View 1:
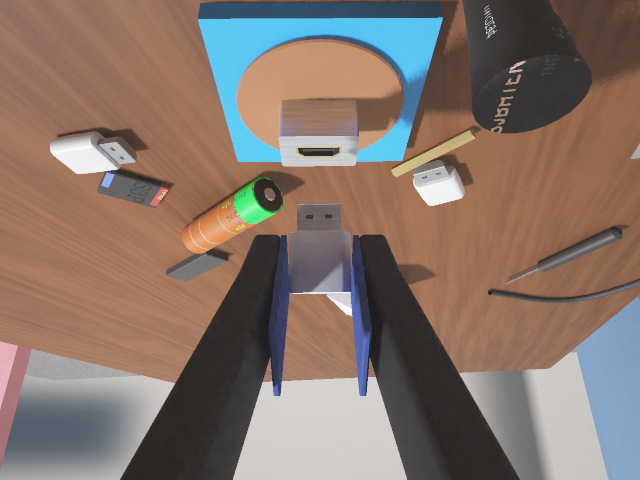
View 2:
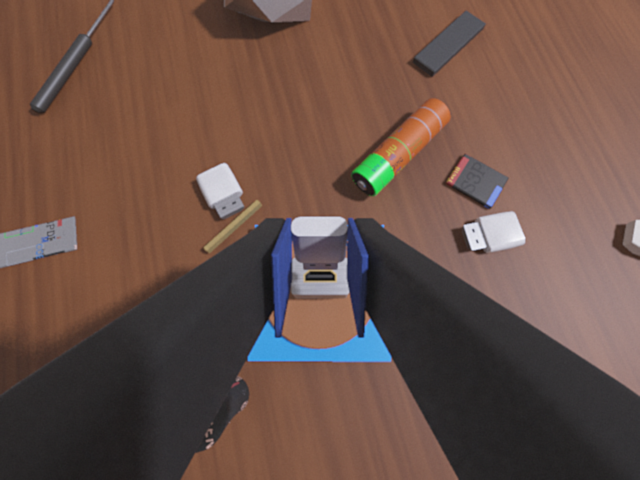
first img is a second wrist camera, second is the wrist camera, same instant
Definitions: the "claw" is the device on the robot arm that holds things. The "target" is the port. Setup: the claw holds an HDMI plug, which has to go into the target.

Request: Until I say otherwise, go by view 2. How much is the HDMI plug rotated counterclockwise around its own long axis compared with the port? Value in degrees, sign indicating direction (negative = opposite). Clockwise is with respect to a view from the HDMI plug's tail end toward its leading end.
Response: 0
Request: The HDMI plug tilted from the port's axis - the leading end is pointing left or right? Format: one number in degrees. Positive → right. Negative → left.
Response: 1
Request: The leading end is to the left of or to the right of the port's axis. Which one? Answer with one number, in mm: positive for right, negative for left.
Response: 0
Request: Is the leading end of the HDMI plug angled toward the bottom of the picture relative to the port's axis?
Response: Yes
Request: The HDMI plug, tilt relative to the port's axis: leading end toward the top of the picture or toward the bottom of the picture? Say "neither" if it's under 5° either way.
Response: Down
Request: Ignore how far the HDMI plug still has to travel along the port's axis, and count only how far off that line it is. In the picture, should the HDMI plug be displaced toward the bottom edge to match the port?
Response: Yes
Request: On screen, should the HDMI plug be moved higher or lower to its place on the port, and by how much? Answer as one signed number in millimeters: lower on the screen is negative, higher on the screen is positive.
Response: -1 mm
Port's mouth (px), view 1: (318, 151)
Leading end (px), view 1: (318, 205)
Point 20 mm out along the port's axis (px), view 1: (319, 202)
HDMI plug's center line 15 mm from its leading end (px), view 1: (319, 250)
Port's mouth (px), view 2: (320, 275)
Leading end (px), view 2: (320, 265)
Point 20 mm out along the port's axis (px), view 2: (320, 267)
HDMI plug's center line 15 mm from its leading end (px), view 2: (319, 246)
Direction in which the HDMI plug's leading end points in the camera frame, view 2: [0.02, 0.54, 0.84]
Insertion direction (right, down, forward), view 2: [0.01, 0.28, 0.96]
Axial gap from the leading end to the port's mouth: 21 mm
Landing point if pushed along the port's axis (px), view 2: (320, 274)
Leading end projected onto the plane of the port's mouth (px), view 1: (318, 153)
